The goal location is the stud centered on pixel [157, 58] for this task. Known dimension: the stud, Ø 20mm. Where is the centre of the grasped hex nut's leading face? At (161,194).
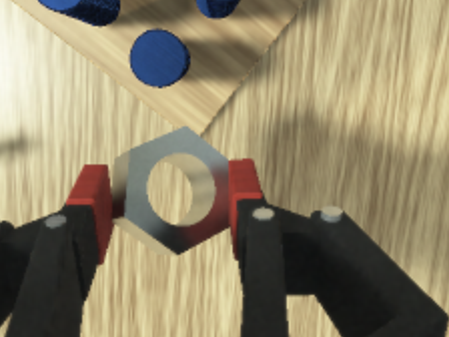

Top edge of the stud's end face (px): (157,30)
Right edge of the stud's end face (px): (184,58)
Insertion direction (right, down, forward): [0.01, -0.22, 0.98]
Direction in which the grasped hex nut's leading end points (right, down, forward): [-0.40, 0.12, 0.91]
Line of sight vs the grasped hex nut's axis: 21°
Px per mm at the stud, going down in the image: 3.0
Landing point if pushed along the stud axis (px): (166,178)
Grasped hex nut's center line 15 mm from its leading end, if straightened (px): (157,207)
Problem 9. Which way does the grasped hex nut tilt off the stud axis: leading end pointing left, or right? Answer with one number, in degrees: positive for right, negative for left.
-24
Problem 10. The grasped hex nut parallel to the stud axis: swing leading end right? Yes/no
Yes
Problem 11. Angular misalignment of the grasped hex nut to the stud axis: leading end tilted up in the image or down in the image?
Down
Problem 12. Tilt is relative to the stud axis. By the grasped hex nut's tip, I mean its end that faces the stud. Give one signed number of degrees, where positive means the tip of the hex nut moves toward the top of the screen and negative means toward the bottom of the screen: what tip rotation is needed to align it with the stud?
18
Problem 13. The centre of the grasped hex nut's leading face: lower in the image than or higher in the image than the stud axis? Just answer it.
Lower
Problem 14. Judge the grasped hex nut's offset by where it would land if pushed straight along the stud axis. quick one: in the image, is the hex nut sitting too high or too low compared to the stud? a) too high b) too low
b
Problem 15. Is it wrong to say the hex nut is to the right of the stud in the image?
No
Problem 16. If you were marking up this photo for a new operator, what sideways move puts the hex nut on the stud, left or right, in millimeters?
Left, 2 mm
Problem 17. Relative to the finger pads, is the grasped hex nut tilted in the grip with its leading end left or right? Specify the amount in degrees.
Left, 25°
